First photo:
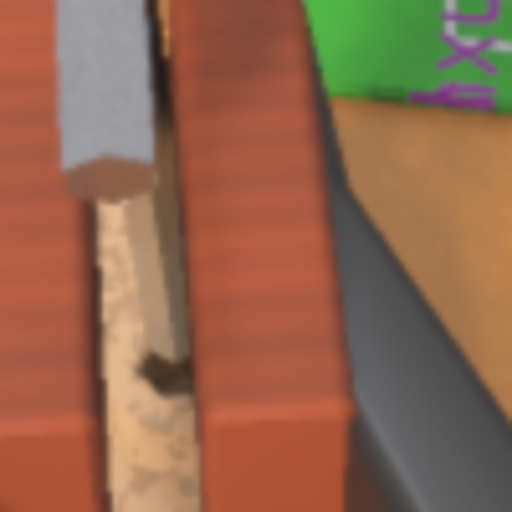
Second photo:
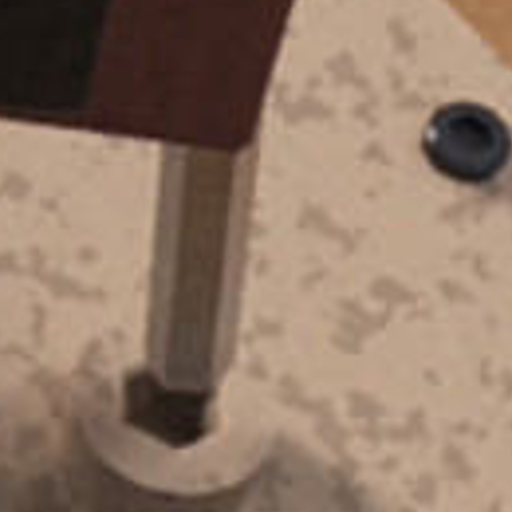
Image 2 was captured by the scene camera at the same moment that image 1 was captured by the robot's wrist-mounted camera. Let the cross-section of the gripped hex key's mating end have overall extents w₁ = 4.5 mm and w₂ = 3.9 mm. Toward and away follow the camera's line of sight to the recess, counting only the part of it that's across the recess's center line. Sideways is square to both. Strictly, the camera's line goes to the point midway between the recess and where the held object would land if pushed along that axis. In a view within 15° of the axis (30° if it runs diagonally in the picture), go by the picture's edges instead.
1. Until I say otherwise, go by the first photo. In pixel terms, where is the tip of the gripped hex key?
(174, 333)
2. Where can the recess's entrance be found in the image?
(175, 363)
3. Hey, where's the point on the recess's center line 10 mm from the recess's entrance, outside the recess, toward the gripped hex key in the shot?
(174, 277)
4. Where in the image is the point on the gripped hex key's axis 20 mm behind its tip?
(153, 195)
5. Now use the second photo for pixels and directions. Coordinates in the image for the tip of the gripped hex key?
(188, 361)
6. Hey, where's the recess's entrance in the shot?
(175, 400)
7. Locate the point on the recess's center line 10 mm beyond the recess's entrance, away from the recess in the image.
(220, 304)
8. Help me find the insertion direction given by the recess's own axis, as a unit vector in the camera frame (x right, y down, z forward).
[-0.06, 0.52, 0.85]
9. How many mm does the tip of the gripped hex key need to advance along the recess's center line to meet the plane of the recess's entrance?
4.0 mm
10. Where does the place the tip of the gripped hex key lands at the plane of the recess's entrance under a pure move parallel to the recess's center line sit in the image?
(171, 398)
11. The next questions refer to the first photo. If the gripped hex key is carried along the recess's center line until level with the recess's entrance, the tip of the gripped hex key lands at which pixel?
(174, 366)
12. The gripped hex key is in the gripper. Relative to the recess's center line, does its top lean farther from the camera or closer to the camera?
closer
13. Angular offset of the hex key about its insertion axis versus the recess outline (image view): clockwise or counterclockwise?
counterclockwise
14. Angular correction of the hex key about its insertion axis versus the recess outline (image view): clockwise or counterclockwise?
clockwise
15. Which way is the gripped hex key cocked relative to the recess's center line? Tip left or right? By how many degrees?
3° right
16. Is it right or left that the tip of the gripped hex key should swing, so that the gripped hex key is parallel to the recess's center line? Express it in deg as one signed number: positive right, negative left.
-3
